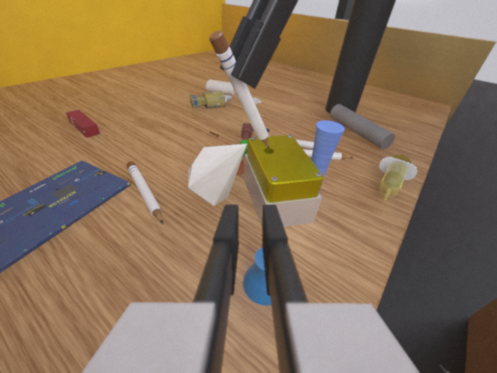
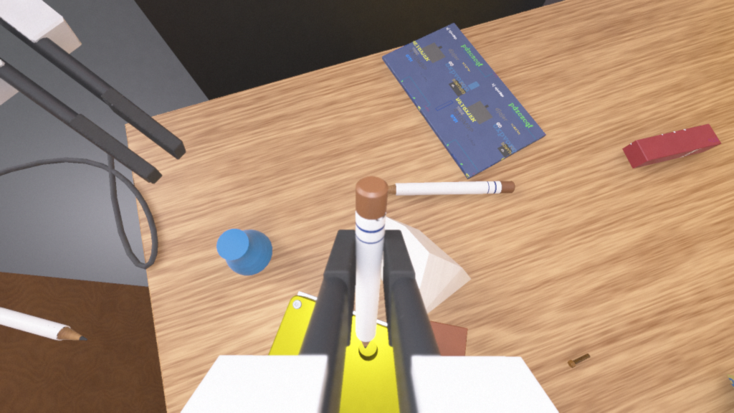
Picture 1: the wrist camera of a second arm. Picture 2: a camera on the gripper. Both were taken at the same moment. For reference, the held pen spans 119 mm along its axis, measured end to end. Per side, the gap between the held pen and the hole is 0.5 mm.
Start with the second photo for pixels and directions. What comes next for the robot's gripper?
Tilt the held pen's tail end 30° down in the image, pivoting on its leading end. Move the held pen 1.7 mm right and 2.0 mm down in the image. Then guide it straight in.
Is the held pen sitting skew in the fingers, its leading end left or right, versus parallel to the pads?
Left
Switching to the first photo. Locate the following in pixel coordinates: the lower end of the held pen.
(268, 148)
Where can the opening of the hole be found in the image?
(268, 150)
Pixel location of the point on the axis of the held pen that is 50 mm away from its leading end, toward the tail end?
(251, 111)
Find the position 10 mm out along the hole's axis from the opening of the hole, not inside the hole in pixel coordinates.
(270, 142)
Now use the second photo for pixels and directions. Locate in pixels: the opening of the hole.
(368, 350)
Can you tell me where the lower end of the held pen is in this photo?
(365, 347)
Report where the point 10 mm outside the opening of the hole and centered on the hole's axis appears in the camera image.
(368, 352)
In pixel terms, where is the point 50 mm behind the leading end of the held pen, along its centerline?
(367, 300)
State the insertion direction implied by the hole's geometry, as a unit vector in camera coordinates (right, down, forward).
[-0.01, 0.30, 0.95]
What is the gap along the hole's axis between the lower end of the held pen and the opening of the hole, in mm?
4.7 mm
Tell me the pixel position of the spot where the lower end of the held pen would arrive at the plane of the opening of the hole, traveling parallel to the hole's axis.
(365, 346)
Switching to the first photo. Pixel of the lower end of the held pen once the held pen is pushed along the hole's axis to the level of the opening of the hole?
(268, 152)
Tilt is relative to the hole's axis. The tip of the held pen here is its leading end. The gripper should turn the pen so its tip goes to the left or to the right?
So the tip goes to the left.
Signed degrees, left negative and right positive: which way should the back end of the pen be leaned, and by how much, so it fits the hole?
+23°
